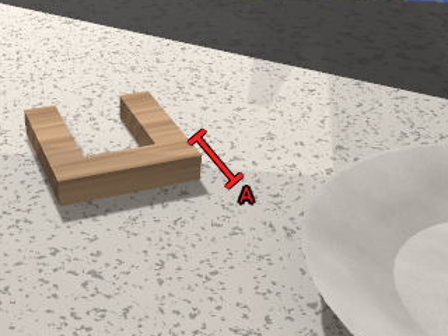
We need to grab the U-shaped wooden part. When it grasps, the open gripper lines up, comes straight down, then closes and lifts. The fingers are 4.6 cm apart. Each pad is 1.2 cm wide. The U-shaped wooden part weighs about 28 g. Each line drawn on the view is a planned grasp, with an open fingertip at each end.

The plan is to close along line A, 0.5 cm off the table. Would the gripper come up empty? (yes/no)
yes
